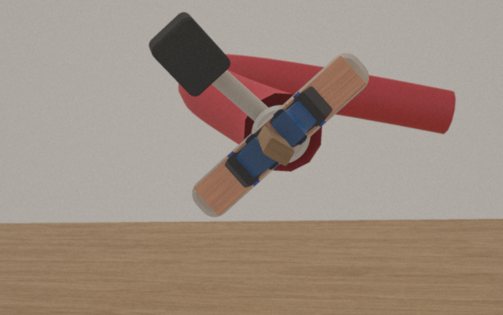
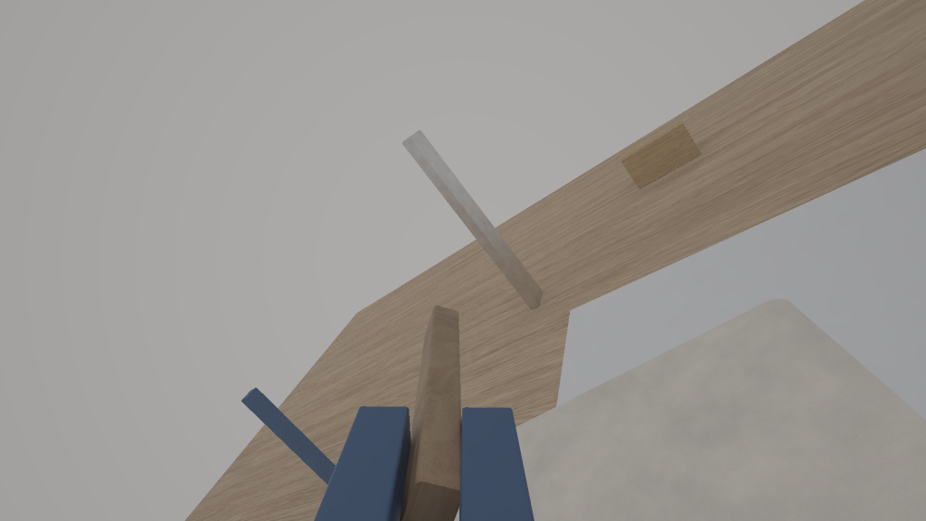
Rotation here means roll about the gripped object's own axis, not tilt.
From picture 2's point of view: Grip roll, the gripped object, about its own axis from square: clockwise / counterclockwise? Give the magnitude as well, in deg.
18° clockwise
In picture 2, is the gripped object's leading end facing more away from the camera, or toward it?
Away
